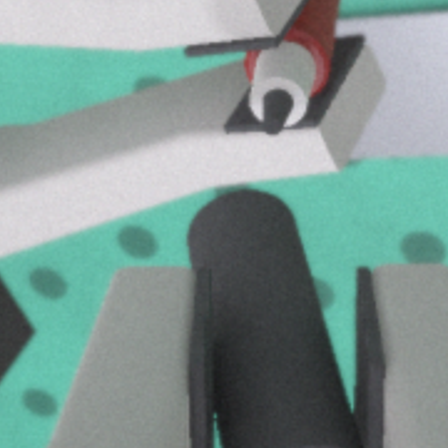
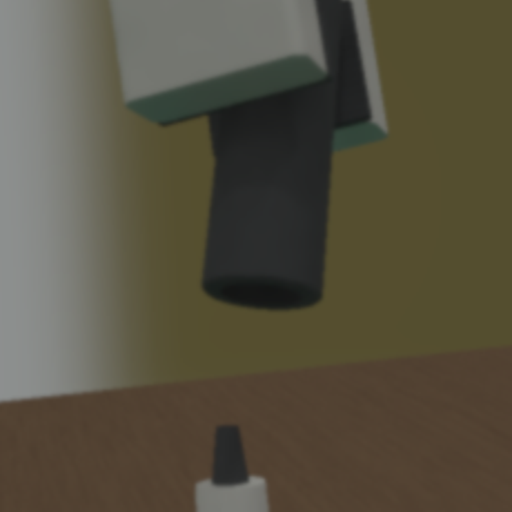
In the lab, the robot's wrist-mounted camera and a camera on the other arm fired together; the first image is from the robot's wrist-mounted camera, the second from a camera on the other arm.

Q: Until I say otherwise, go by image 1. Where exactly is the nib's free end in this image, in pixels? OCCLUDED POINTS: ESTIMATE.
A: [272, 127]
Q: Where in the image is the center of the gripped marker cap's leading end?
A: [241, 232]
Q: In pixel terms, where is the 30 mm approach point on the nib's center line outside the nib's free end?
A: [231, 304]
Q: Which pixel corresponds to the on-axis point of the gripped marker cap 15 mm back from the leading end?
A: [265, 335]
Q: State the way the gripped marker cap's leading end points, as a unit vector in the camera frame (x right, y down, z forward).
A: [-0.17, -0.42, 0.89]
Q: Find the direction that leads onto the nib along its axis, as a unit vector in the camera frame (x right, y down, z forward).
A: [0.13, -0.38, 0.92]
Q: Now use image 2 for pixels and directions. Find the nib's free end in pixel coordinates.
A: [227, 426]
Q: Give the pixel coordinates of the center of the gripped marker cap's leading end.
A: [261, 295]
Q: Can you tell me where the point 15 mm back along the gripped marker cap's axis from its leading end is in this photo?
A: [274, 153]
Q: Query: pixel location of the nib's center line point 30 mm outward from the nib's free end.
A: [209, 128]
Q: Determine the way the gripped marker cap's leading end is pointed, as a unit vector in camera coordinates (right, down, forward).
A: [-0.09, 0.93, -0.35]
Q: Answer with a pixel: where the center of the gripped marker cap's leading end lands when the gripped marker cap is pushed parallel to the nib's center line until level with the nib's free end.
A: [270, 428]
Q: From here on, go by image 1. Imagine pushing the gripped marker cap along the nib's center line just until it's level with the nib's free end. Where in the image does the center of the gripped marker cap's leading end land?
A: [257, 164]
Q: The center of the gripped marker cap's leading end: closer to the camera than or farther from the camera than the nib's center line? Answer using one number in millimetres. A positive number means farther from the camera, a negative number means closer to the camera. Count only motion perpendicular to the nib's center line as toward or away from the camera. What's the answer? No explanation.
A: 5.4
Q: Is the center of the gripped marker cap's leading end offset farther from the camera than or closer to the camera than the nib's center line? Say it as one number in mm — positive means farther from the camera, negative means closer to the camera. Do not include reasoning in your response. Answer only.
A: 5.4
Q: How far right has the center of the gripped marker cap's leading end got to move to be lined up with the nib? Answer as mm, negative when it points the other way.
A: 0.6
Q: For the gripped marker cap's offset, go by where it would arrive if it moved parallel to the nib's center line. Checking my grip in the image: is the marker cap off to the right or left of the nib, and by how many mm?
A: Left, 0.6 mm
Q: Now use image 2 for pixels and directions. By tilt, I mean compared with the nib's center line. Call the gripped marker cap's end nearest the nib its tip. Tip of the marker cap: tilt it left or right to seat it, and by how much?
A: Right by 9°
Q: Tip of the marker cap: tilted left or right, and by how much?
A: Left by 9°
